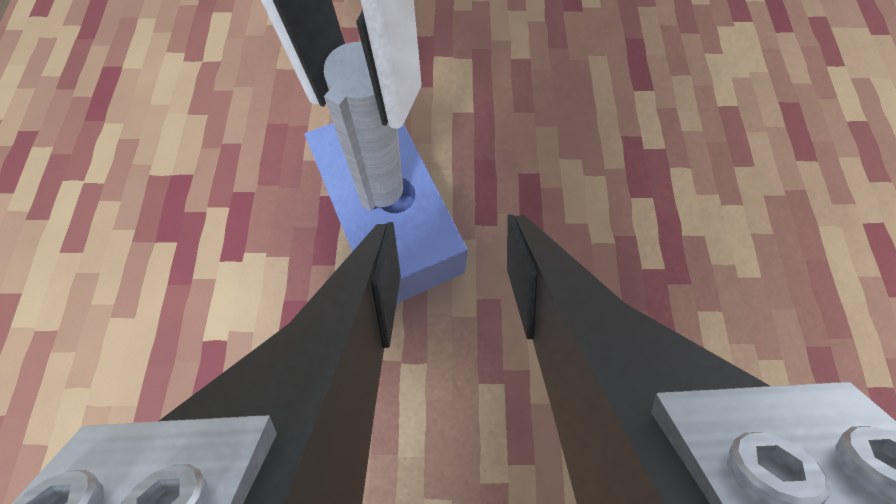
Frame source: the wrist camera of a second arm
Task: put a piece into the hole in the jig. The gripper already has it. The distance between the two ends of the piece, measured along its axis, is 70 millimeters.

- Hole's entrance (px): (395, 194)
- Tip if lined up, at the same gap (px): (392, 183)
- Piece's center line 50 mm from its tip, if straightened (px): (356, 111)
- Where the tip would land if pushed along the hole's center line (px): (385, 198)
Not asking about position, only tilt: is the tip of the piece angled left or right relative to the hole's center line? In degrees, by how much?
Left, 3 degrees
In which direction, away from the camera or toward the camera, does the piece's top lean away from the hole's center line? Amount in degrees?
Toward, 3 degrees
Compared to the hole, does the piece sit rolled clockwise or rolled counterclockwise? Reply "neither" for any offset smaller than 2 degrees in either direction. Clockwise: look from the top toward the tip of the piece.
Counterclockwise
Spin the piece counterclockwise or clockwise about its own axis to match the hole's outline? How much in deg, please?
Clockwise, 34 degrees
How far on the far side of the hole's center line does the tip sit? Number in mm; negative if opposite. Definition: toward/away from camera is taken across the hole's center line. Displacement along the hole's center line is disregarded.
-0.5
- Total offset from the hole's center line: 4.7 mm
